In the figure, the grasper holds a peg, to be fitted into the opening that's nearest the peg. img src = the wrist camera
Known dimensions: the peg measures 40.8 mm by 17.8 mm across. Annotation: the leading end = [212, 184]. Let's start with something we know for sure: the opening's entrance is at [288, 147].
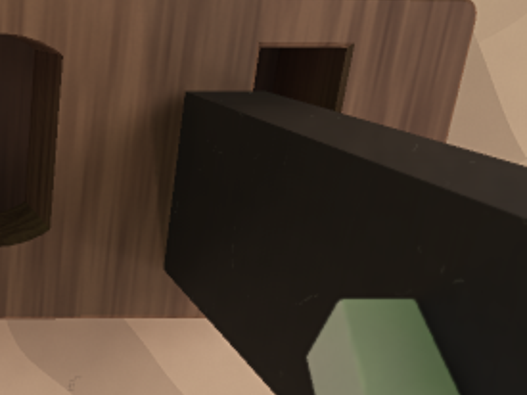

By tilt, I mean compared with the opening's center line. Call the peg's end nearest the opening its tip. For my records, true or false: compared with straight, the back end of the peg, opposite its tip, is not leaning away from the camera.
True
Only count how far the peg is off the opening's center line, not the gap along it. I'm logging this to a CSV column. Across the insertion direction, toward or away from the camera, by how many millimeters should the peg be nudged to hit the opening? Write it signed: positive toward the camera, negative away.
-13.3
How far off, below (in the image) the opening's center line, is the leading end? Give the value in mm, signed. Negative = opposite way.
+13.4
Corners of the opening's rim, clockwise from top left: [261, 46], [349, 47], [312, 238], [231, 239]
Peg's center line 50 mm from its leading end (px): [300, 241]
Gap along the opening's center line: 1.1 mm
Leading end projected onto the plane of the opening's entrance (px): [210, 183]
